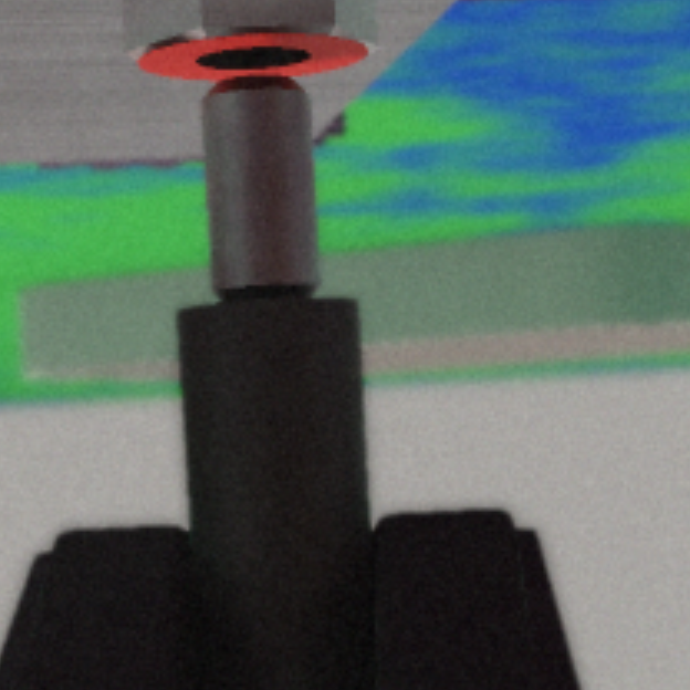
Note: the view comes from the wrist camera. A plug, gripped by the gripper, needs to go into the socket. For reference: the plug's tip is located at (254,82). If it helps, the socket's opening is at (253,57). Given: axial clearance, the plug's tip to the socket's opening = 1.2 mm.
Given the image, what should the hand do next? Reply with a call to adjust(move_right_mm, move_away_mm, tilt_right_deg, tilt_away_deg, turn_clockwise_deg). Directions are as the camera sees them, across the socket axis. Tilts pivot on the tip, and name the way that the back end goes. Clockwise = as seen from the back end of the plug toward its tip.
adjust(0.0, 0.0, 0, 0, 0)
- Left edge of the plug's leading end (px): (215,84)
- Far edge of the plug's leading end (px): (254,89)
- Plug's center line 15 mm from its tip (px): (272,386)
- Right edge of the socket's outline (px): (311,54)
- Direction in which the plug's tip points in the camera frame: [-0.06, -1.00, -0.08]
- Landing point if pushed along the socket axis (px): (253,57)
